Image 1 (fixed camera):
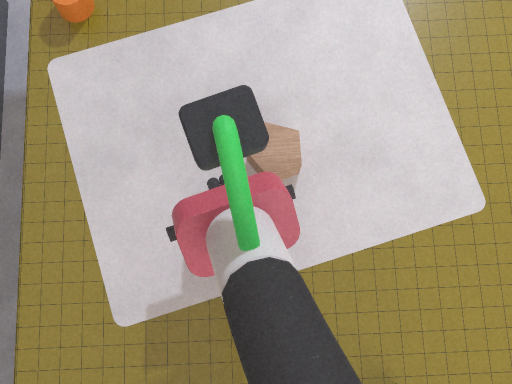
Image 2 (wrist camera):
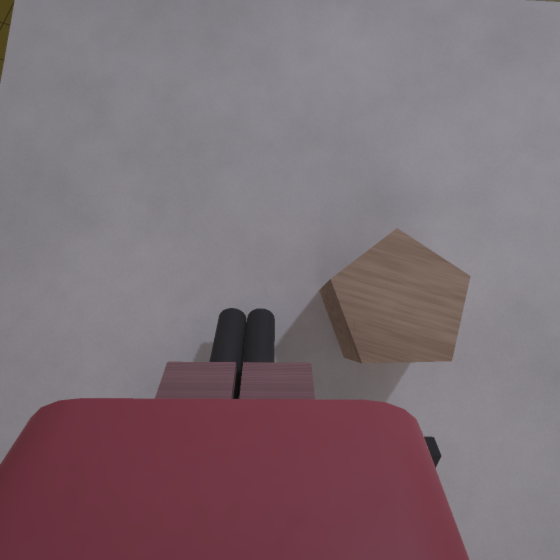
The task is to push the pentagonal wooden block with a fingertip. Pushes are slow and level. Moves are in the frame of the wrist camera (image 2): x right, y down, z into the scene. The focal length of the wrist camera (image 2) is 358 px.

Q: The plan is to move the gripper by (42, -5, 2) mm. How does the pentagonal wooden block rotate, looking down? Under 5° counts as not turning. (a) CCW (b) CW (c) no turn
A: c

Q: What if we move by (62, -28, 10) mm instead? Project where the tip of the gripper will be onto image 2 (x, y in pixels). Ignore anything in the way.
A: (400, 249)
